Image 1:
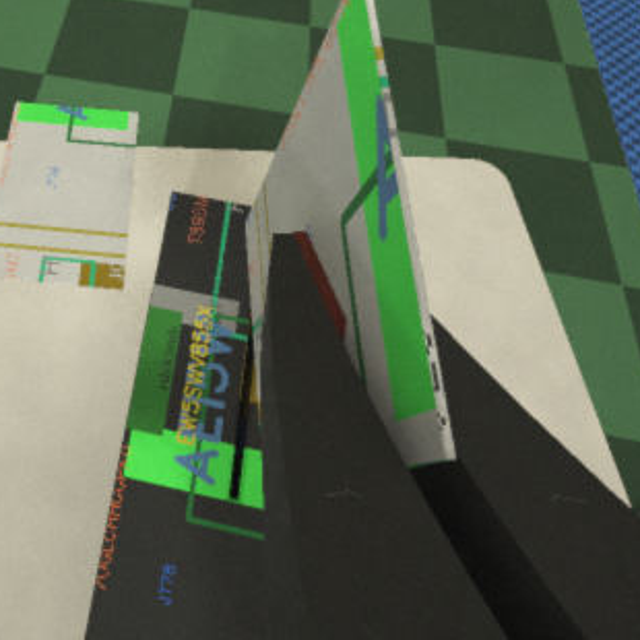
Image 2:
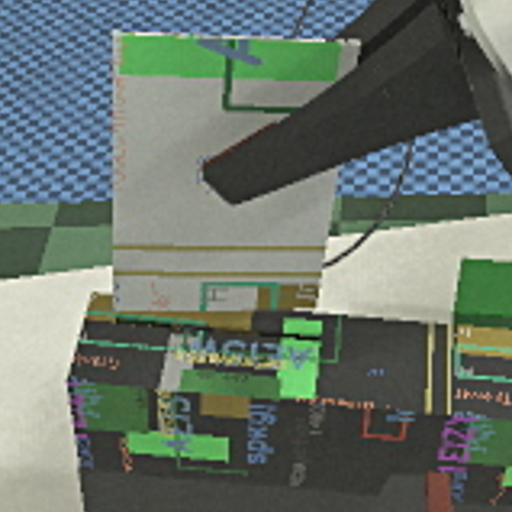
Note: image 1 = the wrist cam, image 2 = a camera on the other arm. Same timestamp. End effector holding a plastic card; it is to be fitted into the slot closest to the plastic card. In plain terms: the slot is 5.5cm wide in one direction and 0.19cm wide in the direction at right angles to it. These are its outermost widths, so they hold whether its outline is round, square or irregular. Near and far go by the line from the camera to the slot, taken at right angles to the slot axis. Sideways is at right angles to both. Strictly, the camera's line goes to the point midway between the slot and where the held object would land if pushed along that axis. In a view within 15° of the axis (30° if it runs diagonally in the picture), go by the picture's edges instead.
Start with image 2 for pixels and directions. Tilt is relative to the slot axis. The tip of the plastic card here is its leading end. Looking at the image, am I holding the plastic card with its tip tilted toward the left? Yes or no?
Yes
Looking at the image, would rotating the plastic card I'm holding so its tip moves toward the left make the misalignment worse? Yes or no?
Yes
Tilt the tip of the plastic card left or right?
Right
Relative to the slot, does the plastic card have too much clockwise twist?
No.
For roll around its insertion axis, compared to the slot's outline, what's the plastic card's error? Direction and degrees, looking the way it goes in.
Counterclockwise 11°
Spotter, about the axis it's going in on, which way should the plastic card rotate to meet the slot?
Clockwise
